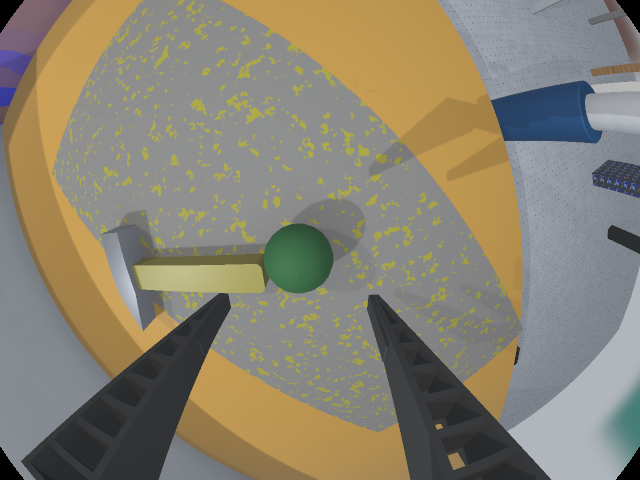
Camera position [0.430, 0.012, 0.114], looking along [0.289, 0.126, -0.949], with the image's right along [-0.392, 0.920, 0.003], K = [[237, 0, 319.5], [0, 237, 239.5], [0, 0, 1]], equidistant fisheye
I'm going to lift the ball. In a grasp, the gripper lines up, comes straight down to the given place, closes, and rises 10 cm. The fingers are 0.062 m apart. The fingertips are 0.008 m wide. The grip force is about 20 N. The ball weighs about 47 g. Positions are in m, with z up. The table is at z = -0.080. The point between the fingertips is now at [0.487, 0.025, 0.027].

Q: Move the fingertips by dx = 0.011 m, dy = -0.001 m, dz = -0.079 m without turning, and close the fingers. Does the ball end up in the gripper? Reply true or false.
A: true

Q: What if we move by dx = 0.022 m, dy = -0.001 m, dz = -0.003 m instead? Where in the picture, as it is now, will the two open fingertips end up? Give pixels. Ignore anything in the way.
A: [223, 327] and [344, 332]

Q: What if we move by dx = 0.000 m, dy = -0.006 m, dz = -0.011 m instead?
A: [226, 284] and [352, 286]
